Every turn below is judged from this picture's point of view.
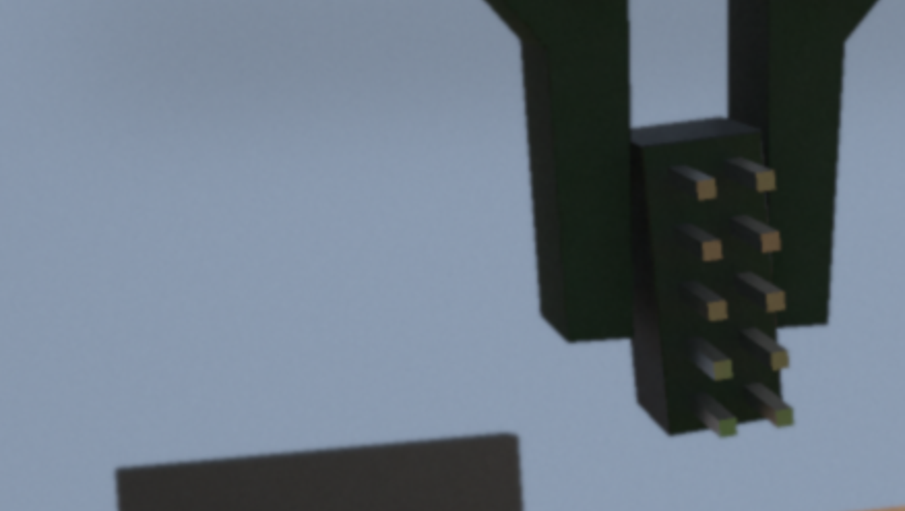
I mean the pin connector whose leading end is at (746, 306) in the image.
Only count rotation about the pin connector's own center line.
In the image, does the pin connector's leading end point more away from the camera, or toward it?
toward
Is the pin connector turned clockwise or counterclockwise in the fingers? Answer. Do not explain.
counterclockwise
